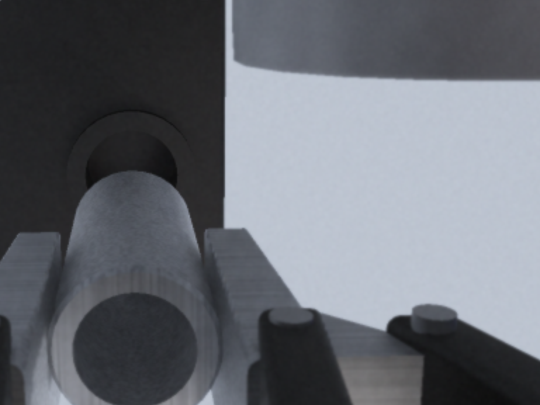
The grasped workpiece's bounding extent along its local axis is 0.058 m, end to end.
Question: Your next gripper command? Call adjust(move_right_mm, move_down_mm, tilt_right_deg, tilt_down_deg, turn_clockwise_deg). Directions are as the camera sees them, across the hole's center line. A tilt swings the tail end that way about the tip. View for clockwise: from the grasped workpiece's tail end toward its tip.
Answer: adjust(0.0, 0.0, 0, 0, 0)

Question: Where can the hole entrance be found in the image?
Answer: [131, 176]

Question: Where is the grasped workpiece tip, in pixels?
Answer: [132, 228]

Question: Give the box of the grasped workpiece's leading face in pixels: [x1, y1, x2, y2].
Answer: [74, 171, 190, 282]

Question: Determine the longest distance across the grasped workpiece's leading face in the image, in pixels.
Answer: 117 px

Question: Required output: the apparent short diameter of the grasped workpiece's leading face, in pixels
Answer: 111 px

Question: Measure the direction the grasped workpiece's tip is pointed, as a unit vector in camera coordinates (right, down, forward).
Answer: [0.00, -0.24, 0.97]

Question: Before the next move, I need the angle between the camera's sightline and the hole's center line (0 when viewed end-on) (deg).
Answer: 13 degrees

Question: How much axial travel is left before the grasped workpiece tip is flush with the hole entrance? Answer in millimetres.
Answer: Unclear from nearly end-on: probably 43 to 65 mm. A look from the side would settle it.

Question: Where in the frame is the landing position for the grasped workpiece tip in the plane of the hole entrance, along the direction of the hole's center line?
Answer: [131, 176]
